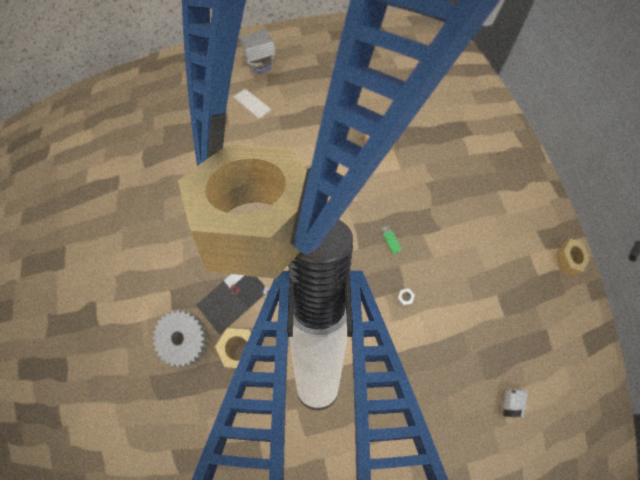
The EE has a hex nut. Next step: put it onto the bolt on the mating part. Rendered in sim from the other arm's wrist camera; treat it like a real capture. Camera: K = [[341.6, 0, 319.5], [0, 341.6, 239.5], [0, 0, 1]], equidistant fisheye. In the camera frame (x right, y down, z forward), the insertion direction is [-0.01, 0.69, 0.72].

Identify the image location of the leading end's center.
x=252, y=228

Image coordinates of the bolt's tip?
x=319, y=236

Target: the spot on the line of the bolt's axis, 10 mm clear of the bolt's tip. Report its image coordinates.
x=319, y=209

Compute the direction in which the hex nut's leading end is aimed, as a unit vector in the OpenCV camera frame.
[-0.04, 0.62, 0.79]

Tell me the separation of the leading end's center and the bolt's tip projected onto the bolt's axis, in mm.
2.0

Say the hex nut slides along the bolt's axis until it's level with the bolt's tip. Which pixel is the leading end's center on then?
x=253, y=233

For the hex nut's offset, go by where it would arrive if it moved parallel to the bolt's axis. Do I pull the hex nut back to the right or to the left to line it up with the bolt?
right

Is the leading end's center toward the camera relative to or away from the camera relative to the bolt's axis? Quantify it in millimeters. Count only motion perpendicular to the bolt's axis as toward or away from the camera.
3.5 mm away

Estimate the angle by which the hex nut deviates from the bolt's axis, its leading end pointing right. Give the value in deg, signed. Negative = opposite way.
-0.9

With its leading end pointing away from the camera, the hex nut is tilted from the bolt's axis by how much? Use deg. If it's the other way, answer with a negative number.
6.0

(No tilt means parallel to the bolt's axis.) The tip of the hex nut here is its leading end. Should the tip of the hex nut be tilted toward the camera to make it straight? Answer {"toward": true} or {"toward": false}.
{"toward": true}
